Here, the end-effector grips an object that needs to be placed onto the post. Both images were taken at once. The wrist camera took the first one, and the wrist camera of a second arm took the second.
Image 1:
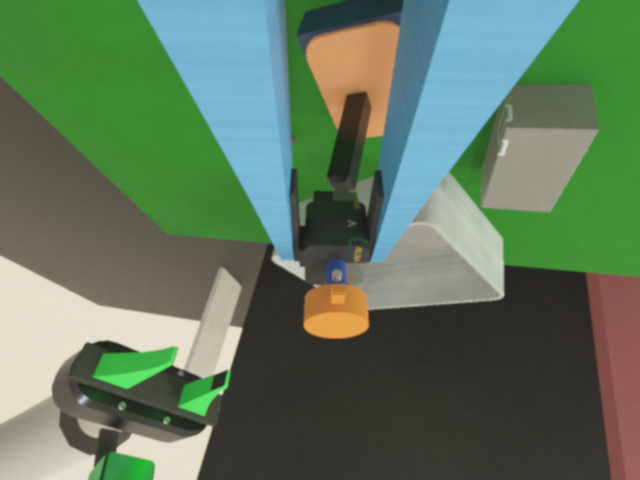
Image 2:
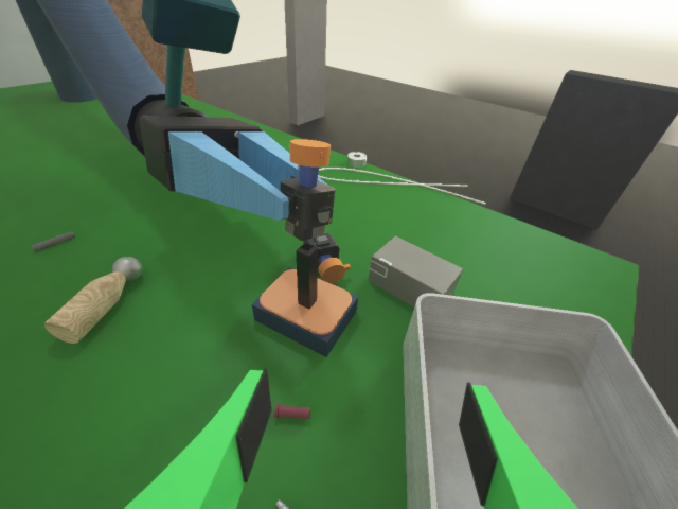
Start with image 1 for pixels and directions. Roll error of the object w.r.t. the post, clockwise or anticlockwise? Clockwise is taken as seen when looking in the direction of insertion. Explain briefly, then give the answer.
Across its leading end, its midline runs from (312, 204) to (356, 205)
Matched to the post, that would run from (314, 209) to (355, 200)
So it's rolled about 21° clockwise
Final answer: Clockwise
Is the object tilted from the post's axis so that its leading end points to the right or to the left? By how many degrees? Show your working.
Leading end at (334, 205)
50 mm back along its center line: (336, 312)
If it were straight, that would be at (309, 316)
The difference has a component of 24.4 px to the right
At about 2.74 px/mm, that's 24.4 / 2.74 = 8.9 mm
Its rear end leans asin(8.9 / 50) = 10° that way, so its leading end points to the left
Final answer: Left, 10°
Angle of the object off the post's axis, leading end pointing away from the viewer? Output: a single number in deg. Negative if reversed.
9
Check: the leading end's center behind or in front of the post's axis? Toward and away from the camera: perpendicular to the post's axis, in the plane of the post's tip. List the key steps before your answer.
Image 1: leading end at (334, 205), post at (340, 187)
Image 2: leading end at (304, 232), post at (306, 246)
Let g be the gap along the axis, d the offset away from image 1's camera, and s the offset to the right in image 1
s ≈ -0.7 mm
In image 1 it looks 8.1 mm out along the axis: 0.82 g + 0.58 d = 8.1
In image 2 it looks 9.1 mm out along the axis: 0.77 g - 0.54 d + 0.33 s = 9.1
Solving: g = 11.0 mm, d = -1.6 mm
Final answer: In front
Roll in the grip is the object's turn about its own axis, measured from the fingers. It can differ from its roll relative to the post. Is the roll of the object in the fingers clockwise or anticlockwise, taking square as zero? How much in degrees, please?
0°
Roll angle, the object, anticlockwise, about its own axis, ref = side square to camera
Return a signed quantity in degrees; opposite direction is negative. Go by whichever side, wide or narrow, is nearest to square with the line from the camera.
-3
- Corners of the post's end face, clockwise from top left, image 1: (331, 182), (345, 182), (349, 191), (335, 191)
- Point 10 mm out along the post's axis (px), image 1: (336, 205)
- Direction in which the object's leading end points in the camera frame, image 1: [0.01, -0.82, 0.58]
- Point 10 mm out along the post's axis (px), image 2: (306, 234)
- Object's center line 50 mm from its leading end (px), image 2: (309, 152)
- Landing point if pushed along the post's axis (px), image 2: (304, 246)
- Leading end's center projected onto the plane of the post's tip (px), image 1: (339, 184)
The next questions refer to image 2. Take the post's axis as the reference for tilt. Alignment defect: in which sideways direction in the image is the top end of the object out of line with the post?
Right
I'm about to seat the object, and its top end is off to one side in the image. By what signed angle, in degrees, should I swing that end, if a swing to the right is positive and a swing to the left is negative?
-4°
